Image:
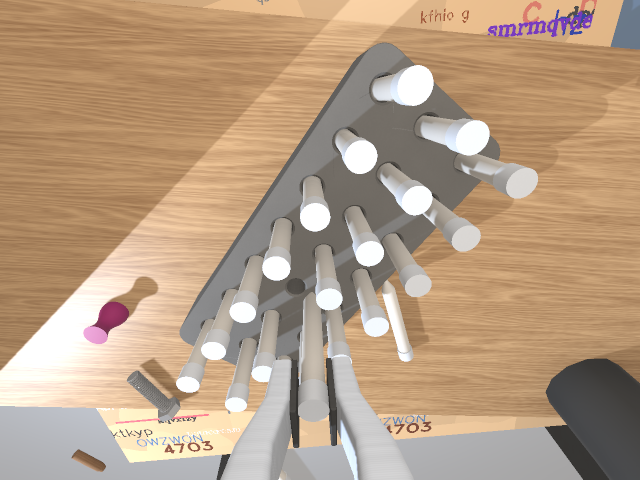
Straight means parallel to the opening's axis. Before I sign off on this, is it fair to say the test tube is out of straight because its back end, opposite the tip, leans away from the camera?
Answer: No

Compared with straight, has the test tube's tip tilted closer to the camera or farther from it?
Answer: Farther from the camera.

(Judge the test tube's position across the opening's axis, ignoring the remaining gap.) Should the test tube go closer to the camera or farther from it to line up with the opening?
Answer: Closer

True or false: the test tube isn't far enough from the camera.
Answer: False

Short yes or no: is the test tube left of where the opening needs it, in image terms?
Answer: No
